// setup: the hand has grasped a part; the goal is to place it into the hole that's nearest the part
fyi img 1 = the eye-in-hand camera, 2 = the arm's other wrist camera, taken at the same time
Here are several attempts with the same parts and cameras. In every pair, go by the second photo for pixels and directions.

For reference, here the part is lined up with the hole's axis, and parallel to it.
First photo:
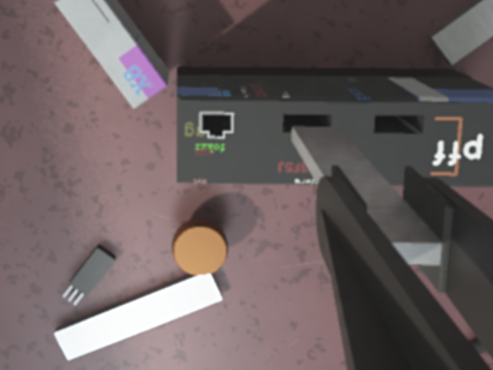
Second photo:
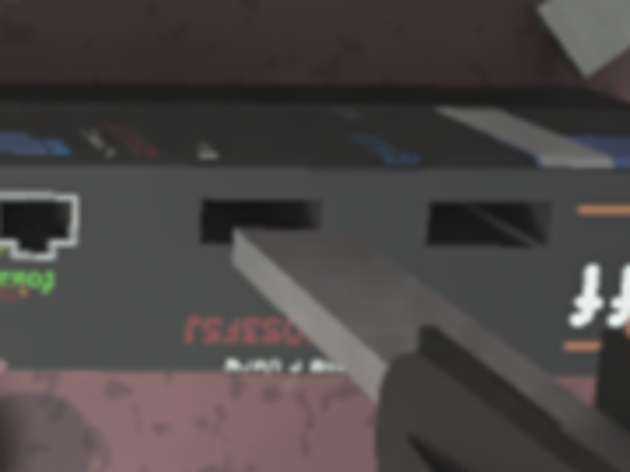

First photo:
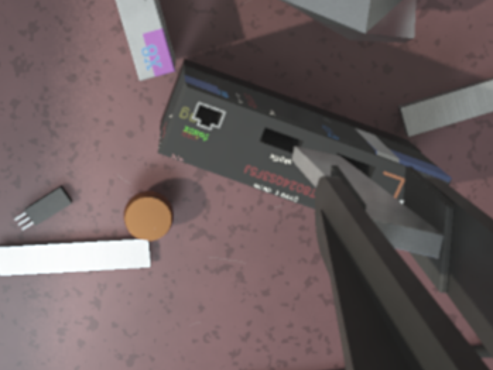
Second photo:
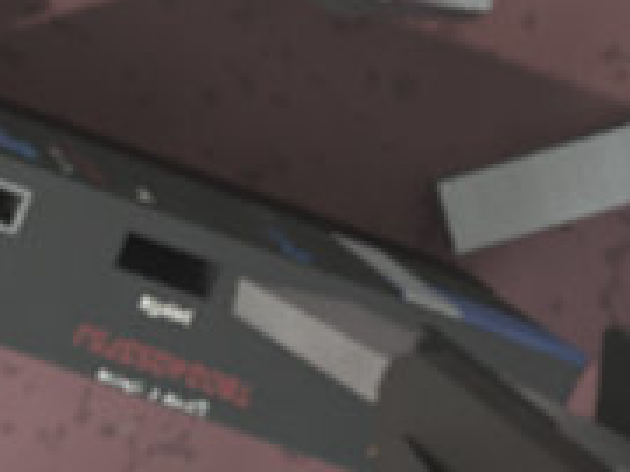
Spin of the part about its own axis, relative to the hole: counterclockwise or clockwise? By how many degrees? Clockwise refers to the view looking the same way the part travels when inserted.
counterclockwise, 8°
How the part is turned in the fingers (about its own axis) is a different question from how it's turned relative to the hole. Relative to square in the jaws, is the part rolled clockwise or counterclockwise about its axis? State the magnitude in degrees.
clockwise, 12°
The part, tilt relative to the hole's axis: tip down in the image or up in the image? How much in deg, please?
down, 8°

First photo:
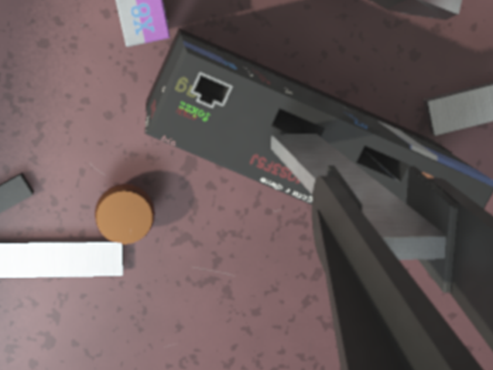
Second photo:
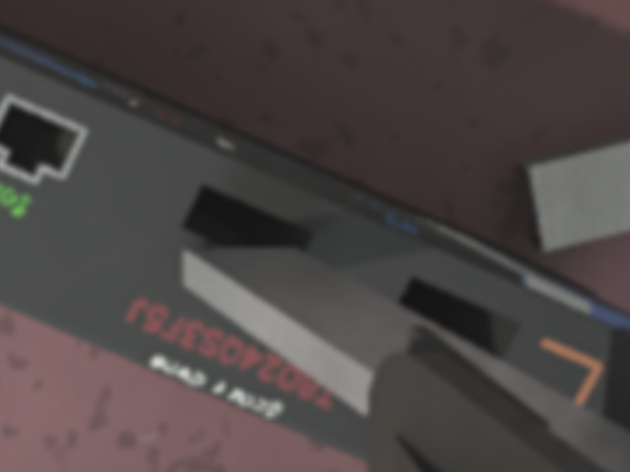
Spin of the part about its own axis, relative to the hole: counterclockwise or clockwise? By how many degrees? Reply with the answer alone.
counterclockwise, 24°
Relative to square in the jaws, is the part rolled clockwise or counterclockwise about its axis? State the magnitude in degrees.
0°
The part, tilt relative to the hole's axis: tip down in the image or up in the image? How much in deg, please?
down, 2°
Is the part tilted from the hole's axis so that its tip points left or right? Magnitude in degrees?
left, 4°
